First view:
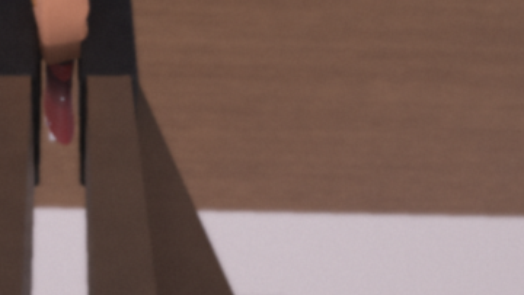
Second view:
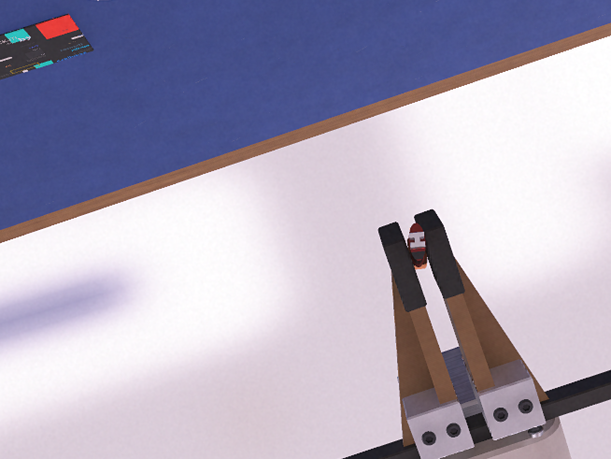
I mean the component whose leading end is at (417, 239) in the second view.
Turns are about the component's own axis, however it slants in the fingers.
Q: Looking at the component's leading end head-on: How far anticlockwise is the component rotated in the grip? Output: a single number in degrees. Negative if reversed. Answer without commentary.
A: -13
